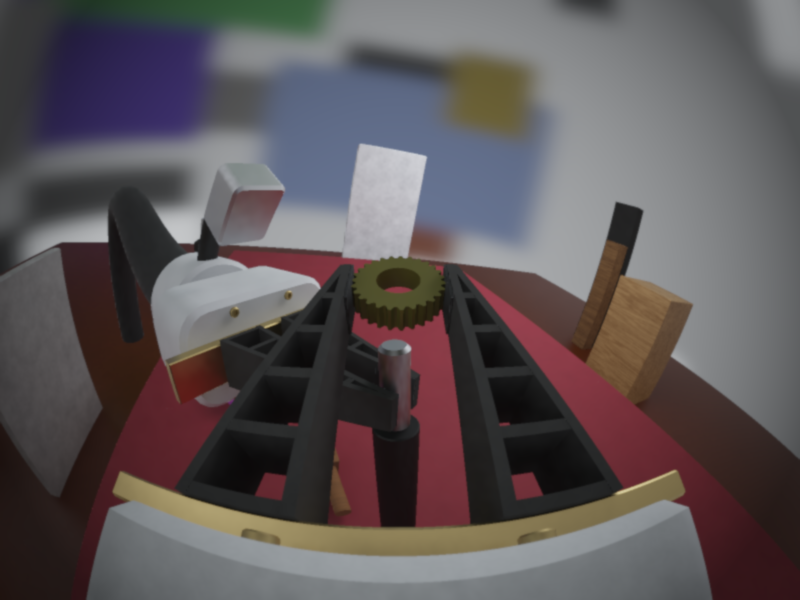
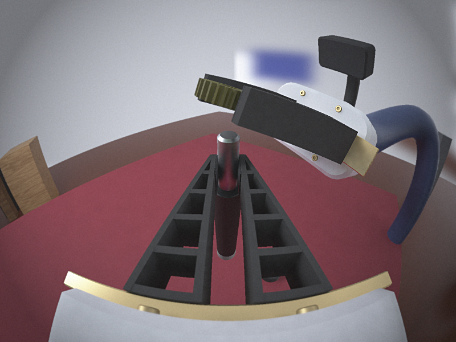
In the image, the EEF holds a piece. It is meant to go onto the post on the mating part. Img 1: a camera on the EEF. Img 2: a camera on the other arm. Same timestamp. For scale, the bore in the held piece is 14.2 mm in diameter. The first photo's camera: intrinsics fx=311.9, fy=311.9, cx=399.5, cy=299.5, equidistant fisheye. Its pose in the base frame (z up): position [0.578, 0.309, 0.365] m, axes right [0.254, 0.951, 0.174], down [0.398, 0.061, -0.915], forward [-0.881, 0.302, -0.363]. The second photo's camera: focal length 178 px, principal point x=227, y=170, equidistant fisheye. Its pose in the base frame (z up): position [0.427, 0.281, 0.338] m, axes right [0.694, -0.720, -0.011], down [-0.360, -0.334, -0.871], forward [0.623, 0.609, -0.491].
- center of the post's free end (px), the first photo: x=394, y=344
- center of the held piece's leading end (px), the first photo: x=398, y=299
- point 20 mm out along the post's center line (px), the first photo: x=393, y=289
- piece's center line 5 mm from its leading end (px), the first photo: x=398, y=287
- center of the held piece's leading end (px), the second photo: x=225, y=103
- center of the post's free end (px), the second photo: x=228, y=134
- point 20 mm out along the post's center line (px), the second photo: x=229, y=96
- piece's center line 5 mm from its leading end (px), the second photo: x=229, y=93
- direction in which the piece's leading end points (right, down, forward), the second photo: [-0.32, 0.83, 0.46]
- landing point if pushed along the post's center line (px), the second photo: x=225, y=133
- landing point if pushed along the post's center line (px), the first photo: x=398, y=343

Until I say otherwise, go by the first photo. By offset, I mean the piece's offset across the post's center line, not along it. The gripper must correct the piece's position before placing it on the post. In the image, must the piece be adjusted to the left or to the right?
To the left

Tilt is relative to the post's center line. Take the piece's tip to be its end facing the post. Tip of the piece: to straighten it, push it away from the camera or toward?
Toward

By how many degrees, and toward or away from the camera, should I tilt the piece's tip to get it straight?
21 degrees, toward the camera.

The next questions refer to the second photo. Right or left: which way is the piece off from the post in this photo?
It's off to the left.

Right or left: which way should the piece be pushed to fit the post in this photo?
It should be pushed to the right.
